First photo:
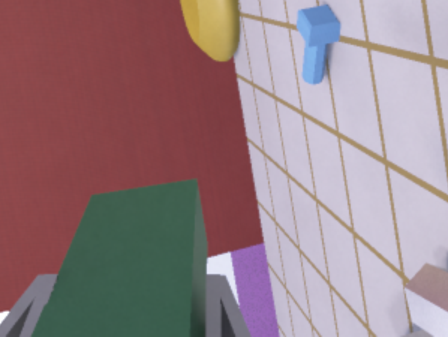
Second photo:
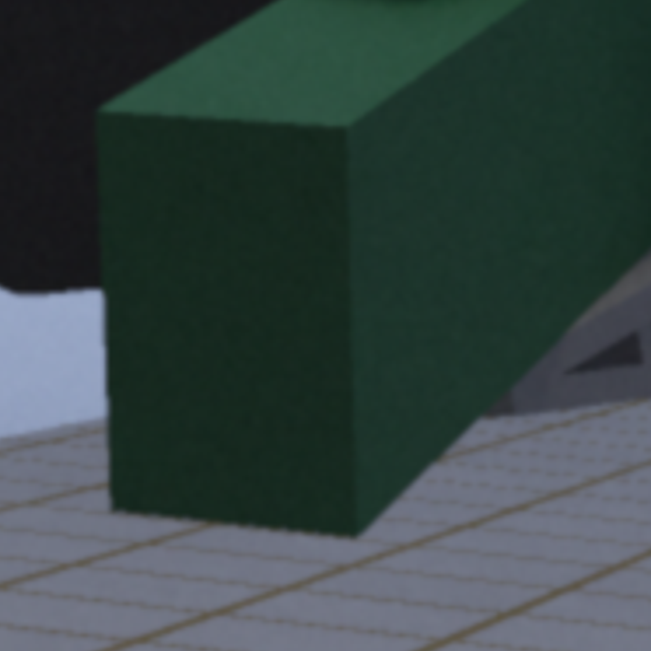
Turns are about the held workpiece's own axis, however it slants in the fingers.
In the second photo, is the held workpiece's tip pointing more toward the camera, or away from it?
toward
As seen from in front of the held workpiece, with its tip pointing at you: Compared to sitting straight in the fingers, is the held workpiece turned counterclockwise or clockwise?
clockwise
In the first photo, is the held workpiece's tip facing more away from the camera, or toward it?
away
